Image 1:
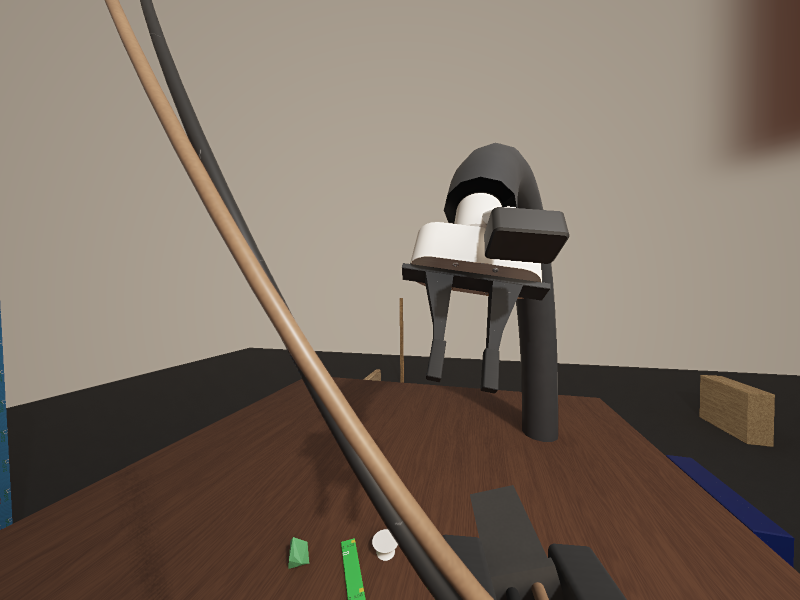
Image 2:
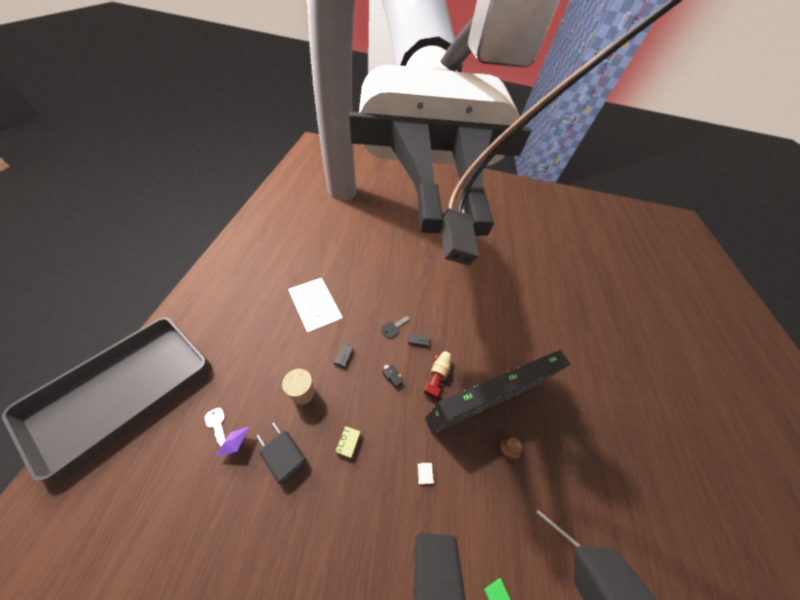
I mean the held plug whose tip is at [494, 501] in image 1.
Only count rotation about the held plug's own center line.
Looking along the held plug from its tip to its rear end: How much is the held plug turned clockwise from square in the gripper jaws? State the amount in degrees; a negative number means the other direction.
17
